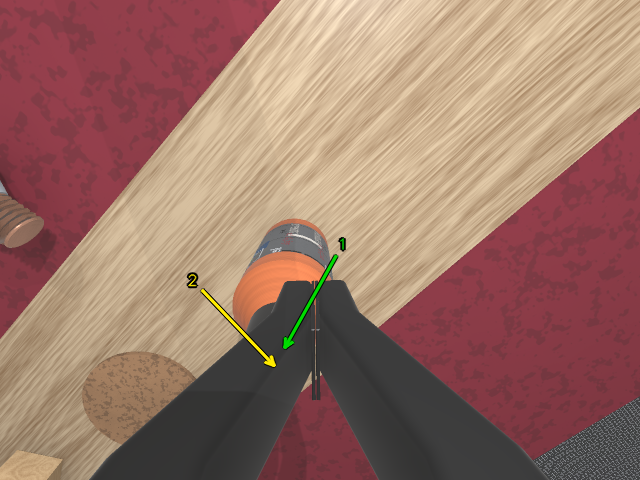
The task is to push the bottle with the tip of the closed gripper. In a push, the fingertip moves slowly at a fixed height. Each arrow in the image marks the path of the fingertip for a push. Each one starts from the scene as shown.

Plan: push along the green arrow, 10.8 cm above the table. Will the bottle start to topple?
Yes.

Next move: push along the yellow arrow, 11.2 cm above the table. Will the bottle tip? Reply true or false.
true
